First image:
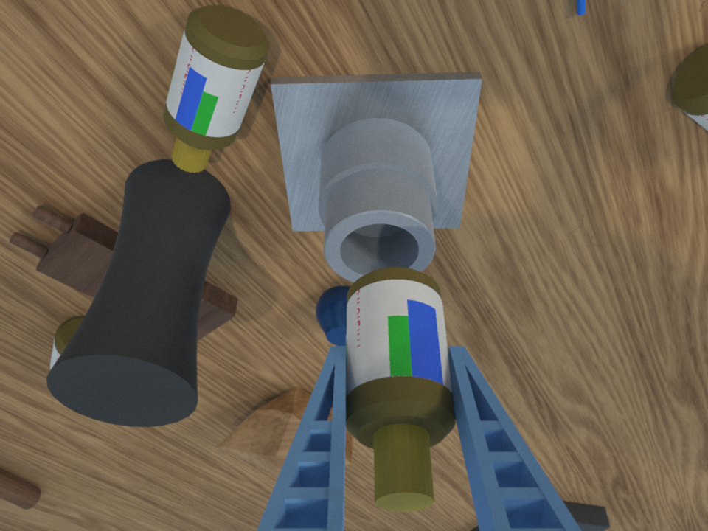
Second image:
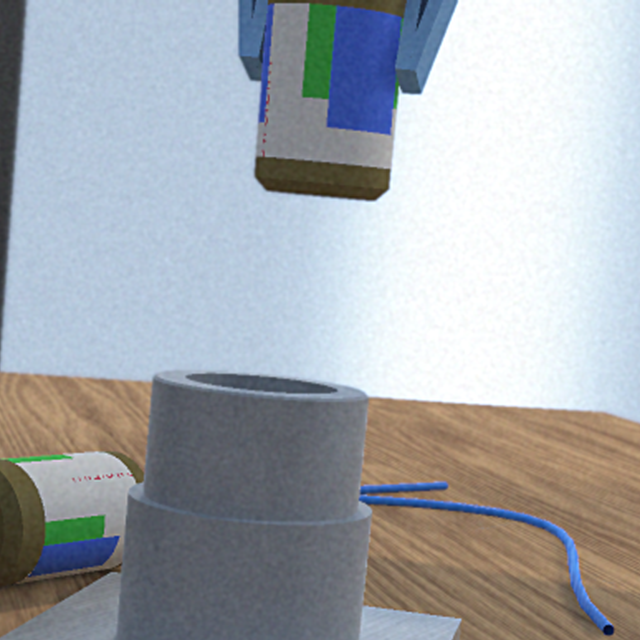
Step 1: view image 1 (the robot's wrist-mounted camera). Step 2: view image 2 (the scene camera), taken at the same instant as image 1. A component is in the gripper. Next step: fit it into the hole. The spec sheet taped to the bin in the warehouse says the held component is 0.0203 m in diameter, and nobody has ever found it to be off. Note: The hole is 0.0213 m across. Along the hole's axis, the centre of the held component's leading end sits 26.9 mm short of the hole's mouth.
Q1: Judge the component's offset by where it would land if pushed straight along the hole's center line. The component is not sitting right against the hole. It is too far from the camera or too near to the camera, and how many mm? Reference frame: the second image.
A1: Too far from the camera, by 16 mm.

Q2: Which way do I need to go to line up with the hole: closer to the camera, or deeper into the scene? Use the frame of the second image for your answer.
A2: Closer to the camera.

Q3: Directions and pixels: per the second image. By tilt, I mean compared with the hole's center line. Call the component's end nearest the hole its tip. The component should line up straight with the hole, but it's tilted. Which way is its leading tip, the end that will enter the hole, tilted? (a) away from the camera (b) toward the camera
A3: a

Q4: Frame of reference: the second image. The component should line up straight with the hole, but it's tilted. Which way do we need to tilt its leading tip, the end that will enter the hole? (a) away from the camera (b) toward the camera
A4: b
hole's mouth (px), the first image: (379, 251)
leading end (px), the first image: (393, 289)
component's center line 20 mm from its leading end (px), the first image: (397, 371)
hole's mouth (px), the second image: (261, 383)
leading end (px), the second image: (320, 196)
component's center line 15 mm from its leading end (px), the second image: (329, 94)
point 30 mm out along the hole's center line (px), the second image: (281, 166)
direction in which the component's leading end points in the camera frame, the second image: [-0.09, 0.99, 0.13]
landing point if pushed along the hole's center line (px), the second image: (303, 376)
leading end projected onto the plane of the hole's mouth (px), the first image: (388, 205)

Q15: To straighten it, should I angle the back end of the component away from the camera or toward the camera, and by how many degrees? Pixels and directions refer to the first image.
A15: Toward the camera, 2 degrees

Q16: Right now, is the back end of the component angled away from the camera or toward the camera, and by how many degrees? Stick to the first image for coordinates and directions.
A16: Away from the camera, 2 degrees
